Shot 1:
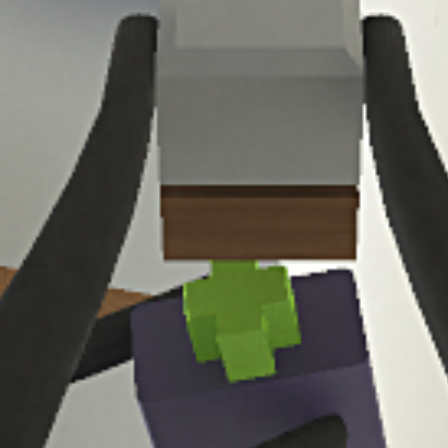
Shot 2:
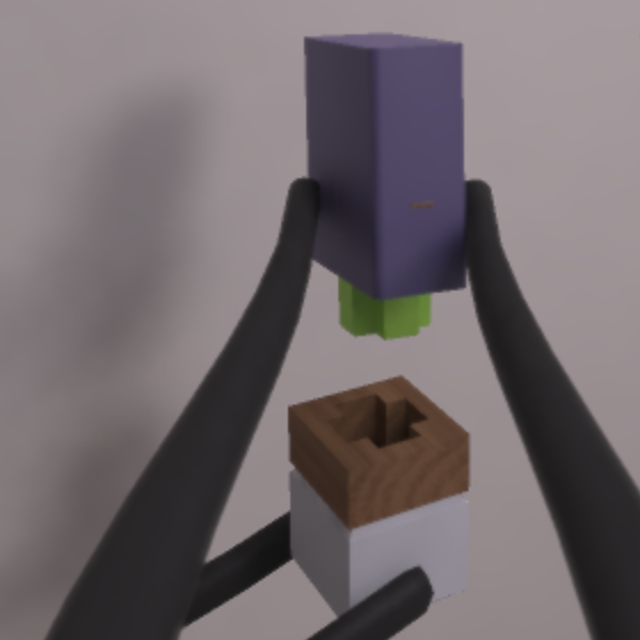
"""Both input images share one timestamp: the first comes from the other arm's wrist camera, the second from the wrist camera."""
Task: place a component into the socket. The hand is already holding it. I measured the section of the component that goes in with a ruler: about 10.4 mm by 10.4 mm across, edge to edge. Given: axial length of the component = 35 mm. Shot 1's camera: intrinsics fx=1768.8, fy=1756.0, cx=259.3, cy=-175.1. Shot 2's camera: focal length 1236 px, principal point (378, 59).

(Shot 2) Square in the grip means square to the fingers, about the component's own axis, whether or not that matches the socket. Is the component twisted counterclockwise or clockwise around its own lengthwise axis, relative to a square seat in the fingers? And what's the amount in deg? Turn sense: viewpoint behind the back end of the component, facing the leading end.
Counterclockwise, 24°

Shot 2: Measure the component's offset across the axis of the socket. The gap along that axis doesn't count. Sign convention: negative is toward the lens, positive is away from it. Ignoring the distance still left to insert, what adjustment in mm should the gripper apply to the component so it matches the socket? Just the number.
2

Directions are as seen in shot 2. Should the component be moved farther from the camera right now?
Yes

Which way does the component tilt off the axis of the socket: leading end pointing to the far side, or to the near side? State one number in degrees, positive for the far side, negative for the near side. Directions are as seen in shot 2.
-9

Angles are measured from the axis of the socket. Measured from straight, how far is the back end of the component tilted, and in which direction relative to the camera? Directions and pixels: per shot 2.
9°, away from the camera

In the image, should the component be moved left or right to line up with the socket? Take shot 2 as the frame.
Left

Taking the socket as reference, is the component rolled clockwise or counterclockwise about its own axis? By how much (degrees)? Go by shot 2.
Clockwise, 6°
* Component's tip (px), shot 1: (236, 291)
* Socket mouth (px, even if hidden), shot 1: (259, 189)
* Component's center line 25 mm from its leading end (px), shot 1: (273, 435)
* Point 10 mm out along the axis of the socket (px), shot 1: (259, 262)
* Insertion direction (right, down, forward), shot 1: [0.00, -0.82, -0.57]
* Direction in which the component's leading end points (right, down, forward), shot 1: [-0.15, -0.78, -0.61]
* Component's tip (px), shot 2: (385, 326)
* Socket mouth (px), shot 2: (377, 420)
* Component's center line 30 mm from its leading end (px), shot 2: (380, 84)
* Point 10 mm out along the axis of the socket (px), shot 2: (377, 348)
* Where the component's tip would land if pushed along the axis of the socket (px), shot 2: (385, 428)
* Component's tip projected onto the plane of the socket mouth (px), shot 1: (235, 190)

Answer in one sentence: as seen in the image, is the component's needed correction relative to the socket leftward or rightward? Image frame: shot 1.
Its needed correction is rightward.

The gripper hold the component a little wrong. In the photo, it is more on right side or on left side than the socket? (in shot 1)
Left side

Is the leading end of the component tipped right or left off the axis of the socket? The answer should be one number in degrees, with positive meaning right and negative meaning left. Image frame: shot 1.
-9

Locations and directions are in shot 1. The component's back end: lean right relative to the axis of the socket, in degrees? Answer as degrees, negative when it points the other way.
9
